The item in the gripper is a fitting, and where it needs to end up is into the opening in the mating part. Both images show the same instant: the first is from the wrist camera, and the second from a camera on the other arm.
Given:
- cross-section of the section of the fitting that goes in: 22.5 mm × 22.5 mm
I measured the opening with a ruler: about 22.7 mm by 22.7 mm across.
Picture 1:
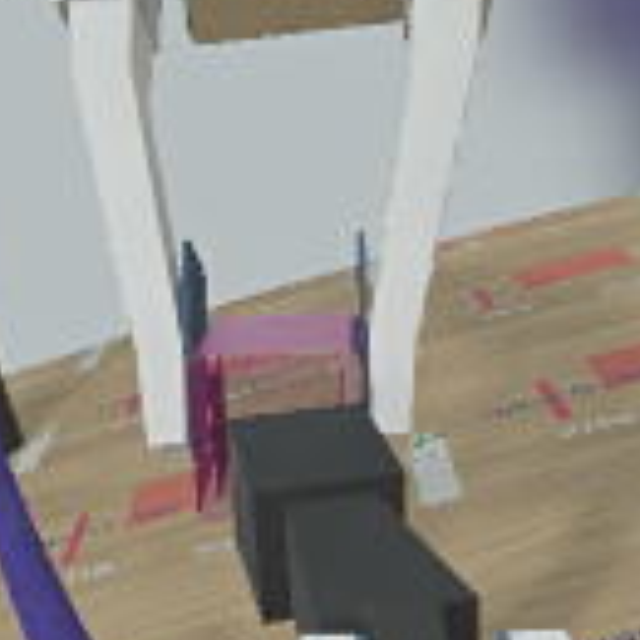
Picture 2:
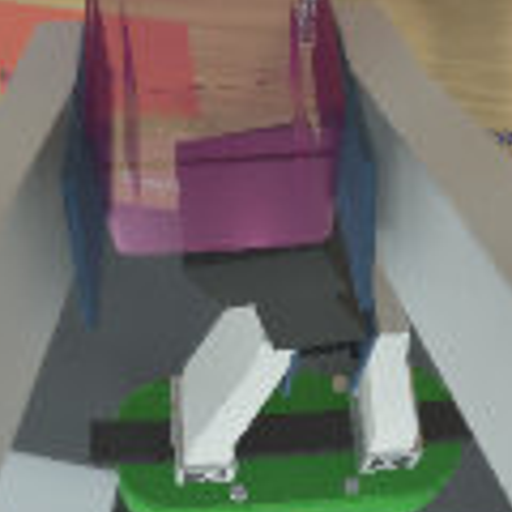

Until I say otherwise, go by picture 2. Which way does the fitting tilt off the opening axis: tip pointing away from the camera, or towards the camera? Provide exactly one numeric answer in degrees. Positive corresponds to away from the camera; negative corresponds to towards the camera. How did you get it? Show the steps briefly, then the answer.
Tip at (244, 194)
50 mm back along its center line: (303, 272)
If it were straight, that would be at (247, 308)
The difference has a component of 30.1 px away from the camera
At about 4.63 px/mm, that's 30.1 / 4.63 = 6.5 mm
Its rear end leans asin(6.5 / 50) = 7° that way, so its tip points towards the camera
So: -7
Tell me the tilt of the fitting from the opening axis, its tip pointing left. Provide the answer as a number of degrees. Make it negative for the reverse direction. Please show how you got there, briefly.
Tip at (244, 194)
50 mm back along its center line: (303, 272)
If it were straight, that would be at (247, 308)
The difference has a component of 57.6 px right
At about 5.07 px/mm, that's 57.6 / 5.07 = 11.4 mm
Its rear end leans asin(11.4 / 50) = 13° that way, so its tip points left
So: 13
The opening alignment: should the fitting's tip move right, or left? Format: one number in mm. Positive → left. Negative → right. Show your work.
Tip at (244, 194), opening at (217, 155)
Gap along the axis ≈ 14.1 mm
Pushed straight in, it lands at (243, 149)
Its miss has a component of 26.0 px right
Scale that way ≈ 6.89 px/mm
Offset = 26.0 / 6.89 = 3.8 mm
So: 3.8
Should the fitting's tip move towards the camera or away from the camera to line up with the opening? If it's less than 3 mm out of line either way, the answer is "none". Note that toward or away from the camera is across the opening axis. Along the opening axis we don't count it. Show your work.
Picture 2: tip at (244, 194), opening at (217, 155)
Picture 1: tip at (295, 469), opening at (277, 439)
Let g be the gap along the axis, d the offset away from picture 2's camera, and s the offset to the right in picture 2
s ≈ 3.8 mm
In picture 2 it looks 6.4 mm out along the axis: 0.49 g - 0.87 d + 0.02 s = 6.4
In picture 1 it looks 4.4 mm out along the axis: 0.33 g + 0.92 d - 0.22 s = 4.4
Solving: g = 14.1 mm, d = 0.6 mm
So: none
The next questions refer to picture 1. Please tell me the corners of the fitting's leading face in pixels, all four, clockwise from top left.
(227, 419), (357, 402), (359, 516), (236, 535)
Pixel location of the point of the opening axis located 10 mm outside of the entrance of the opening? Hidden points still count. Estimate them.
(274, 458)
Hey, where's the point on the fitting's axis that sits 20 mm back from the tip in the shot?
(322, 527)
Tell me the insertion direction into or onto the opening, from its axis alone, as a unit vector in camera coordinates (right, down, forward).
[-0.11, -0.43, 0.89]
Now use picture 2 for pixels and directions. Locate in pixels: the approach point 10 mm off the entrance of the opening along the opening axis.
(219, 186)
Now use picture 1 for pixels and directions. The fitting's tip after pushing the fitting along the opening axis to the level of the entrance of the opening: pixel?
(298, 441)
